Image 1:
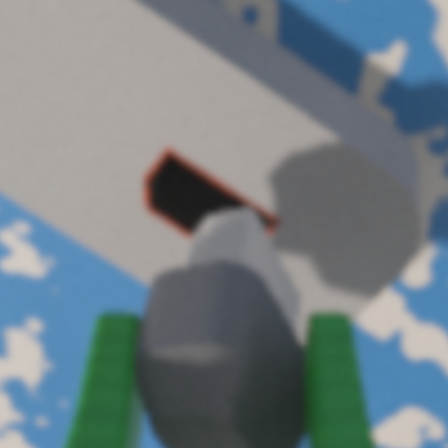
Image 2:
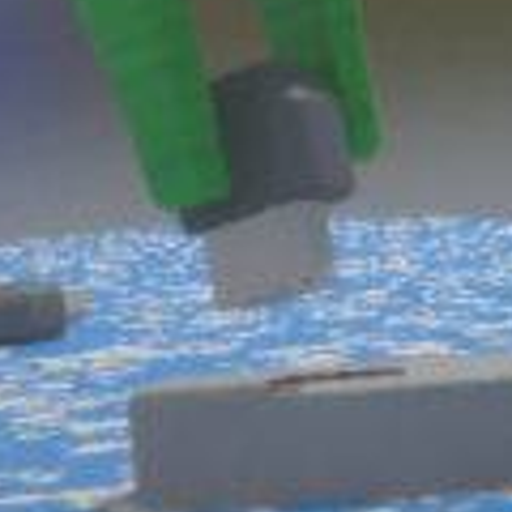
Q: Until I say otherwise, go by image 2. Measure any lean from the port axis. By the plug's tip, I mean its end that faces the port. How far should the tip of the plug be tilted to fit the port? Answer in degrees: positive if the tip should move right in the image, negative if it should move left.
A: -7°
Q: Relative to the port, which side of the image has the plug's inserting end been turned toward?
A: Right
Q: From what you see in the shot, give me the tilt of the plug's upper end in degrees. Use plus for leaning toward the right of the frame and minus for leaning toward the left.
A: -7°
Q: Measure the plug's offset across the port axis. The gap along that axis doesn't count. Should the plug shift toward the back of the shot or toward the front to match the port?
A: Toward the back
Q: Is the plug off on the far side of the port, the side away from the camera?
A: No
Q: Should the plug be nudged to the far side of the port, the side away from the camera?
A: Yes
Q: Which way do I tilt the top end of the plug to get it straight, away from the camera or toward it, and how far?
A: Toward the camera, 12 degrees
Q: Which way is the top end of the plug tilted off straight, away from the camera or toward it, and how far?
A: Away from the camera, 12 degrees
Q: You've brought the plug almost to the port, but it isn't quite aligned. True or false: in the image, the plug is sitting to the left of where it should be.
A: True
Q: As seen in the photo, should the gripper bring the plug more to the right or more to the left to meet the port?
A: It should bring it more to the right.
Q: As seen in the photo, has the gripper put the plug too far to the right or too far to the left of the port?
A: It has put it too far to the left.
